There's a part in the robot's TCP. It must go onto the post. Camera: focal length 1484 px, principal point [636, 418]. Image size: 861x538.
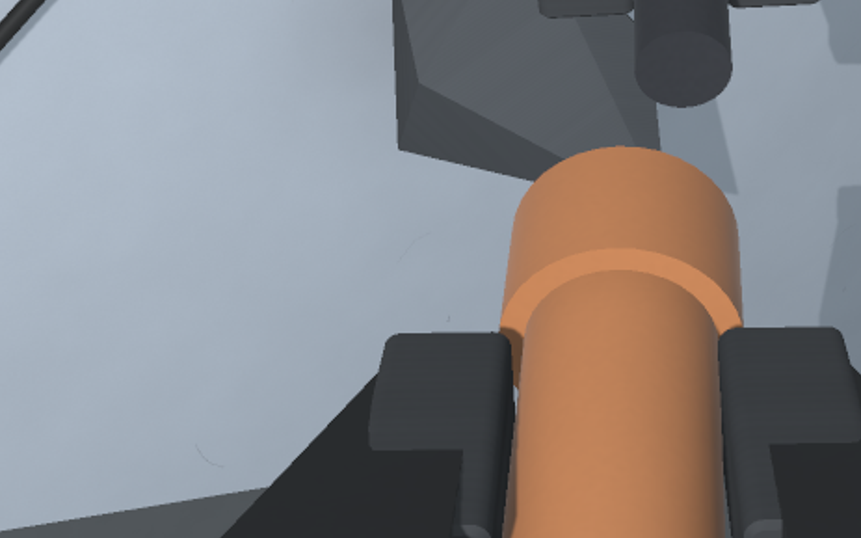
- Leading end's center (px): [625, 240]
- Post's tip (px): [683, 70]
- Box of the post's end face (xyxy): [634, 31, 732, 107]
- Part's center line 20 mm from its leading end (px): [619, 392]
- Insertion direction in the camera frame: [-0.01, -0.81, 0.59]
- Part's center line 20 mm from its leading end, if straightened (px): [626, 421]
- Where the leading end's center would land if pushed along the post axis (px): [624, 97]
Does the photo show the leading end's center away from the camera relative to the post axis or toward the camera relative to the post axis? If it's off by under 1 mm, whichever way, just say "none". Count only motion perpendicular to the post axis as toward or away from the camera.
Away
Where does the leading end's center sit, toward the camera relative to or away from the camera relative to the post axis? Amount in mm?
Away, 3 mm
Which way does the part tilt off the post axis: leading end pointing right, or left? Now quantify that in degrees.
Right, 1°
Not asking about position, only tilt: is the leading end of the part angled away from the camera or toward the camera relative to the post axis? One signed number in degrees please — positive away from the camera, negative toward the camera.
10
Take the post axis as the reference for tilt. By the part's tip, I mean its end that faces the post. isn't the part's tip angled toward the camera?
no
